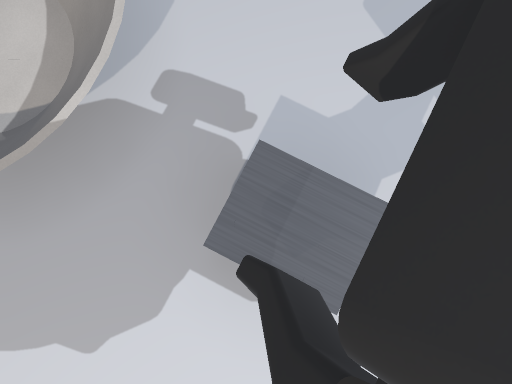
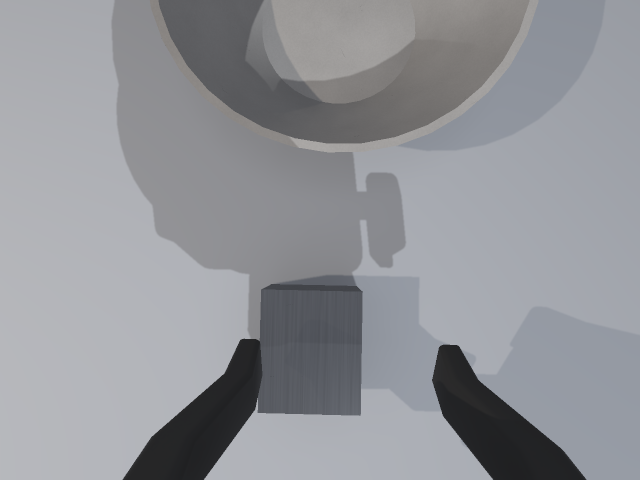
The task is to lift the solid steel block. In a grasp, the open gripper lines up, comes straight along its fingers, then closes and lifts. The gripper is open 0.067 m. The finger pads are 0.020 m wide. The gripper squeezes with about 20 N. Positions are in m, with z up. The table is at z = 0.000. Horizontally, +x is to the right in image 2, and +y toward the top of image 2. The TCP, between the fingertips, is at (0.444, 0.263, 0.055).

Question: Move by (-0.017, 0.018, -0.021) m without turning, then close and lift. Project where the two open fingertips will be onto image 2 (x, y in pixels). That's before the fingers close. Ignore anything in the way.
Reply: (230, 305) and (381, 310)

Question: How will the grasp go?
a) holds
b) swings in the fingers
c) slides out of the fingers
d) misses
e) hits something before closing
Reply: a
